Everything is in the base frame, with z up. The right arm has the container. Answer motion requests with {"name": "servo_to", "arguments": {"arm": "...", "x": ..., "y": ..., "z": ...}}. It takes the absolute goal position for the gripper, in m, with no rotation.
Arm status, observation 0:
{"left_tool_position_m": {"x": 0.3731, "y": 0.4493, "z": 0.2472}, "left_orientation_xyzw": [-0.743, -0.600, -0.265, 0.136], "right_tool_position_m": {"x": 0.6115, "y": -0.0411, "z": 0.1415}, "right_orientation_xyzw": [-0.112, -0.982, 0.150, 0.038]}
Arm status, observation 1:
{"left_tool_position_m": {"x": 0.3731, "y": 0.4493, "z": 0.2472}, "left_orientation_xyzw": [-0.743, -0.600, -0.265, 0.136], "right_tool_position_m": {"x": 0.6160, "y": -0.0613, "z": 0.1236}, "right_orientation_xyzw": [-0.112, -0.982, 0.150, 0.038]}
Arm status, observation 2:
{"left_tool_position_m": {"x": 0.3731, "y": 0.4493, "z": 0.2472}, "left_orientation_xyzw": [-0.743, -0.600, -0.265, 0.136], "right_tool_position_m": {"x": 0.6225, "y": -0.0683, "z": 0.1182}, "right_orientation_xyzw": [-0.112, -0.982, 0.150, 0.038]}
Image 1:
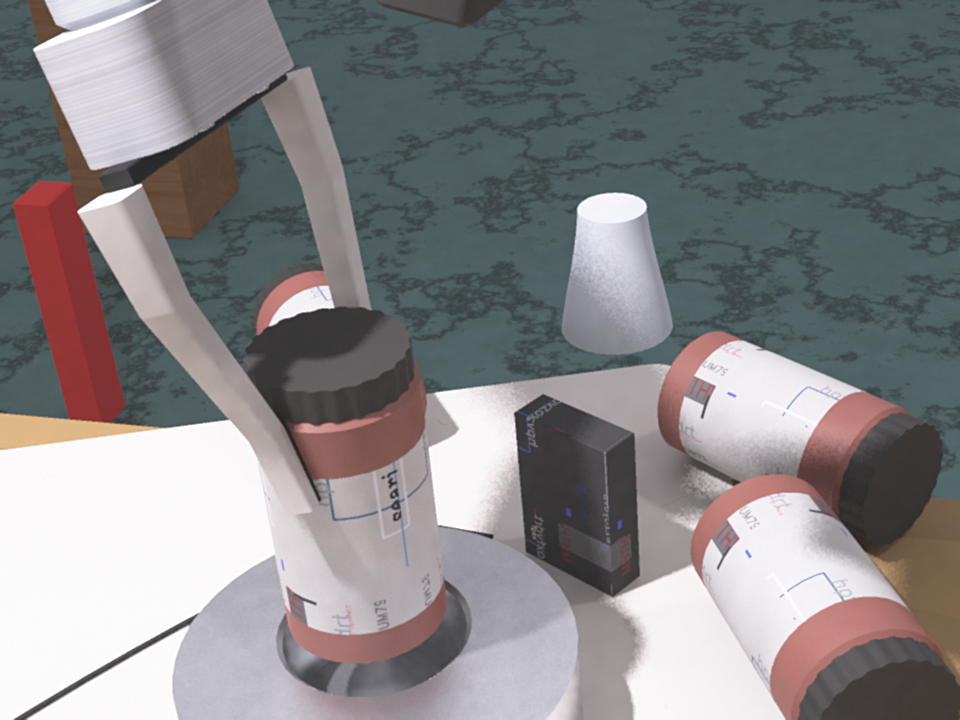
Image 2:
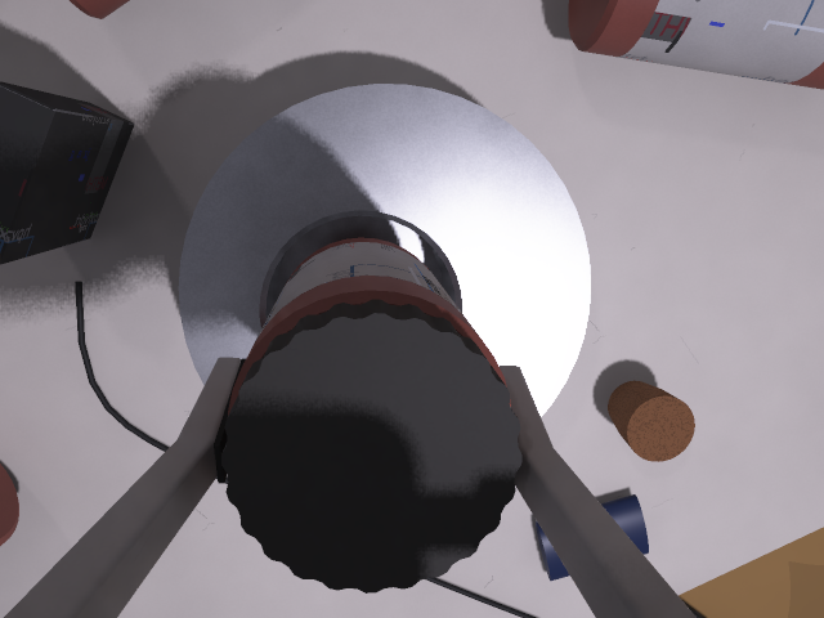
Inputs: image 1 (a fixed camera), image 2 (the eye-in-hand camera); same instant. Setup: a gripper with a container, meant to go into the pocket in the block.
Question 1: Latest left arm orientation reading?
[-0.743, -0.600, -0.265, 0.136]
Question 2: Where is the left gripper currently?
{"x": 0.3731, "y": 0.4493, "z": 0.2472}
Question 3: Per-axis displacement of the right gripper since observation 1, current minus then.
{"x": 0.0065, "y": -0.0070, "z": -0.0054}
